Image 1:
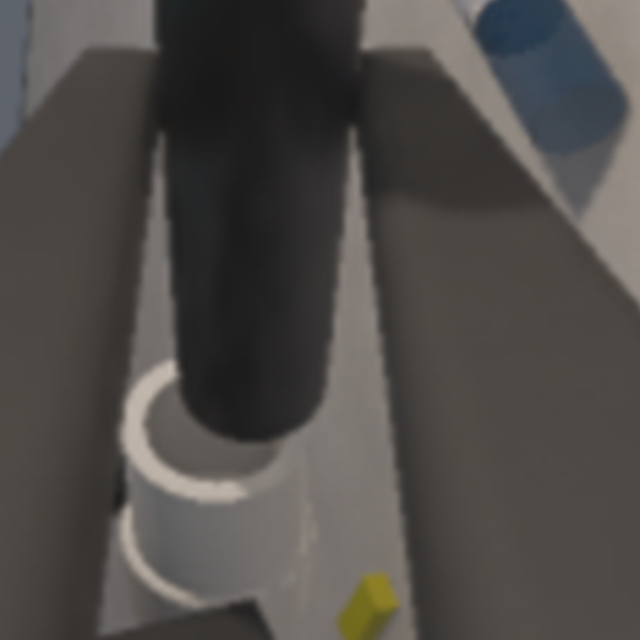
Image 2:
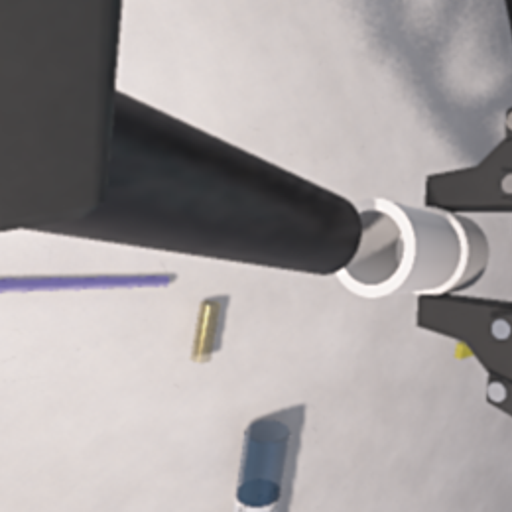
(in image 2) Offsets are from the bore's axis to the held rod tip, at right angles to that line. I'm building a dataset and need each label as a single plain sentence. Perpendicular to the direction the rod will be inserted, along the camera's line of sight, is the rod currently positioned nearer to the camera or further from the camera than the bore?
It is positioned further from the camera.

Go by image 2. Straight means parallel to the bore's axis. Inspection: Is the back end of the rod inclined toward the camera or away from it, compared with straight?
The back end is inclined 3° toward the camera.

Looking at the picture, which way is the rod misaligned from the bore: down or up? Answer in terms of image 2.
Up

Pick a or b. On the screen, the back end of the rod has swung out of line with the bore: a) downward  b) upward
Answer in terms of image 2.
b

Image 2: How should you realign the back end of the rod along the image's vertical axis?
Tilt it down
